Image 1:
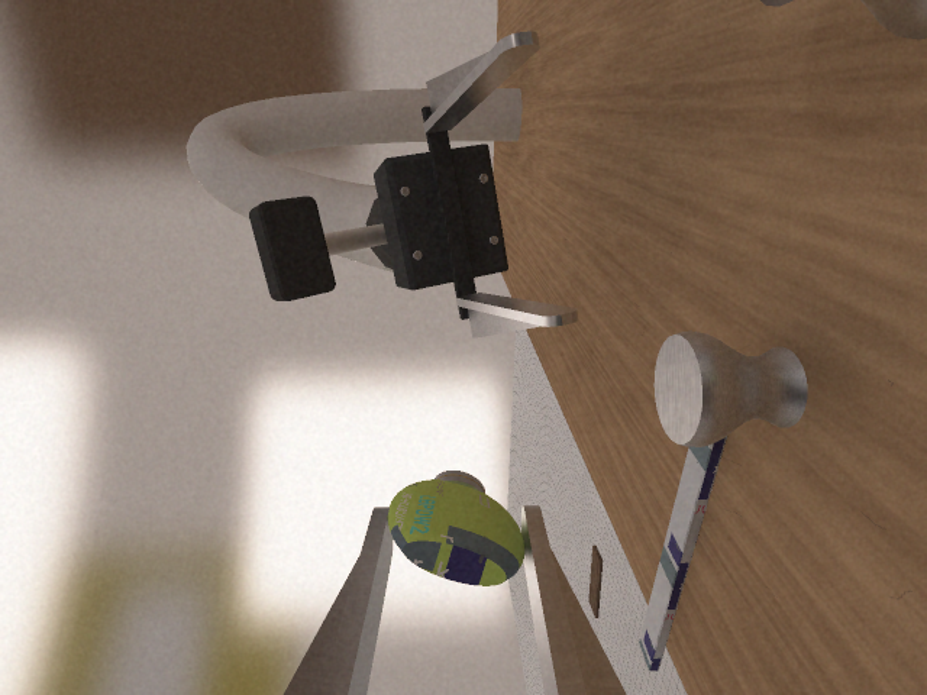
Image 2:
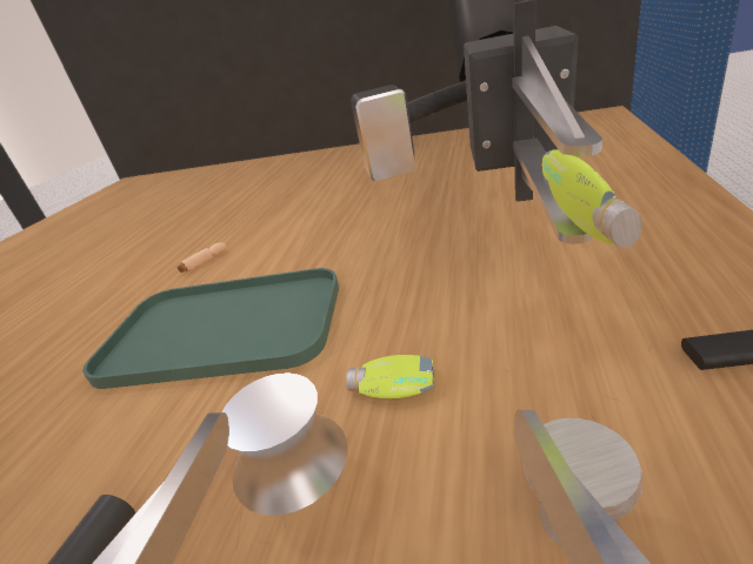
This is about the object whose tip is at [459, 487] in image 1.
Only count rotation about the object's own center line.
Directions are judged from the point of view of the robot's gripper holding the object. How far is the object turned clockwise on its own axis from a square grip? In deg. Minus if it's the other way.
17
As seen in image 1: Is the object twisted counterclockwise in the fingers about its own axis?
No
